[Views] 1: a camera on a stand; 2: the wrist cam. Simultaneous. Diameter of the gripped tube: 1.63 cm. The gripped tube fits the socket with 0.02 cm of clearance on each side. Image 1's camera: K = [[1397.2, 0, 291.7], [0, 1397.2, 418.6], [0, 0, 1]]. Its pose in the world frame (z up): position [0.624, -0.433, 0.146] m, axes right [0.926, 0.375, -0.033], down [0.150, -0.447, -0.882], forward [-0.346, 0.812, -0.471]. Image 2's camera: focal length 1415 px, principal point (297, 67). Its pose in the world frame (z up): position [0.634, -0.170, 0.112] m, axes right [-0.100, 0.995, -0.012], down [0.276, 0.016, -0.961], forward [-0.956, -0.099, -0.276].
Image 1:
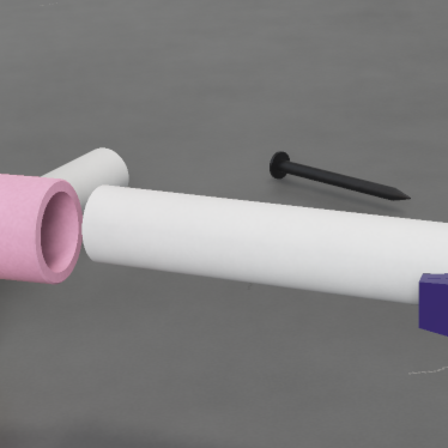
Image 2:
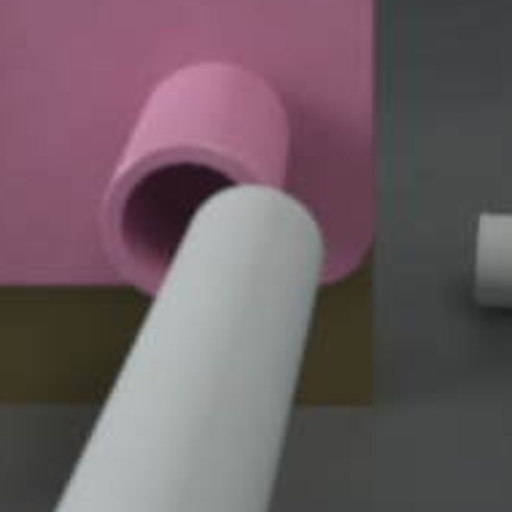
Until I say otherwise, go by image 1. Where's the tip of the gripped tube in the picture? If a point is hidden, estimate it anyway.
(102, 224)
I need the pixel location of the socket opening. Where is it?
(59, 232)
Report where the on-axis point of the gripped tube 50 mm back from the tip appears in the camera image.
(323, 251)
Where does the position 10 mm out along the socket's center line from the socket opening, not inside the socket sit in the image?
(104, 236)
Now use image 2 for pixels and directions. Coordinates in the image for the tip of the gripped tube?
(255, 250)
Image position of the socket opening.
(188, 225)
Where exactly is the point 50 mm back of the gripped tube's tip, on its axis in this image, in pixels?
(174, 485)
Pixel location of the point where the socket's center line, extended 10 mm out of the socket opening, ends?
(178, 259)
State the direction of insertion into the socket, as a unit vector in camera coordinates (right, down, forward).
[0.04, -0.28, 0.96]
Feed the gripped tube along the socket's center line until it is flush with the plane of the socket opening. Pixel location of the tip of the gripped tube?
(258, 232)
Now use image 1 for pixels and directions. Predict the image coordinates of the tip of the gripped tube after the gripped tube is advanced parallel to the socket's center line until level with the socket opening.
(78, 221)
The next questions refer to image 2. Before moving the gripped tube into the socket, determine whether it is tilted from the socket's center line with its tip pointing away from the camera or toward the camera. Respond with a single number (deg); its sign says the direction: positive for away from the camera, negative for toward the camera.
-1
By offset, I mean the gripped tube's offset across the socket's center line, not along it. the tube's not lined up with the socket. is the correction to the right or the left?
to the left
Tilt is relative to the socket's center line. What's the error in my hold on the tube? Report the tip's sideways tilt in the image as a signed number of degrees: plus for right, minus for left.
4°
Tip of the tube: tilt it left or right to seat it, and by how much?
Left by 4°
